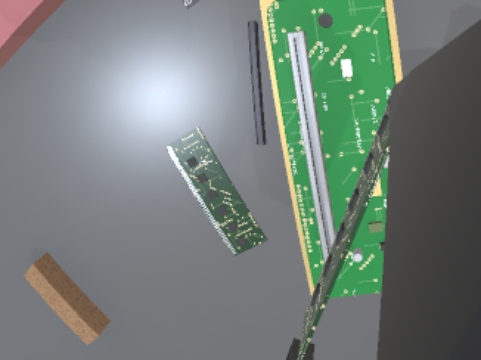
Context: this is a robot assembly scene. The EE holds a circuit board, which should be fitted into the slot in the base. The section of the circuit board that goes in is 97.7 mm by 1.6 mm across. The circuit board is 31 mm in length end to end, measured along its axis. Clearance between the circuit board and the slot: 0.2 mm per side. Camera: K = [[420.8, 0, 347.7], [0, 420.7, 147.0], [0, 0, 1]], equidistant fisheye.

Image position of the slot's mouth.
[314, 157]
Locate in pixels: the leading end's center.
[345, 217]
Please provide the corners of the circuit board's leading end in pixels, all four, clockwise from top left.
[386, 105], [390, 106], [310, 309], [306, 308]
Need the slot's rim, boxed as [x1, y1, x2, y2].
[294, 42, 333, 258]
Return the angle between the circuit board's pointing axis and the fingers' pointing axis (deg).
0
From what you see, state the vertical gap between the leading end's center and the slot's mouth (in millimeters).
15.5
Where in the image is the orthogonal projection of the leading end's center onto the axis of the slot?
[310, 168]
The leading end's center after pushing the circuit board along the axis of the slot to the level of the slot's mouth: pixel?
[345, 203]
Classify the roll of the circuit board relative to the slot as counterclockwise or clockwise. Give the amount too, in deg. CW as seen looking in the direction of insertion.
28° clockwise
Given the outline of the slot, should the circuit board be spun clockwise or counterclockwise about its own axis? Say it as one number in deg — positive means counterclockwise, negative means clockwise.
28
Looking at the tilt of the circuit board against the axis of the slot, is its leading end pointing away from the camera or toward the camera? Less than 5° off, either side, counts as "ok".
ok
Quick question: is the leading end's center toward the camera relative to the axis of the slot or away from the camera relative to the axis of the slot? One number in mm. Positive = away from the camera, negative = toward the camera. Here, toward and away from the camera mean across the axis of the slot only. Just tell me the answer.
17.9
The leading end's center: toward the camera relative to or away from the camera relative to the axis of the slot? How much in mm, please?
17.9 mm away
